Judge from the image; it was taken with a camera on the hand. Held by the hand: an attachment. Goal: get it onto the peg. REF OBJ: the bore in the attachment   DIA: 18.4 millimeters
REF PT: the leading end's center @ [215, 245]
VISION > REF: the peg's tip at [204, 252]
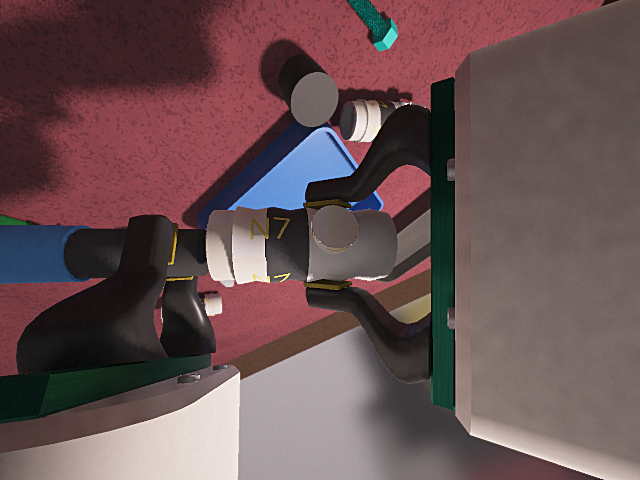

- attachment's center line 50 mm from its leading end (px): [350, 244]
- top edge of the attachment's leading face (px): [215, 210]
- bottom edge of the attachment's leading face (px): [216, 280]
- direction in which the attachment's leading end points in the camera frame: [-0.99, 0.00, -0.15]
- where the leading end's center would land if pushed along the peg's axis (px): [200, 245]

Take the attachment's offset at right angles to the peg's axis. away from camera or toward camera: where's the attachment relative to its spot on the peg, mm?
toward camera, 5 mm

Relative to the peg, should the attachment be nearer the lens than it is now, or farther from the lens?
Farther
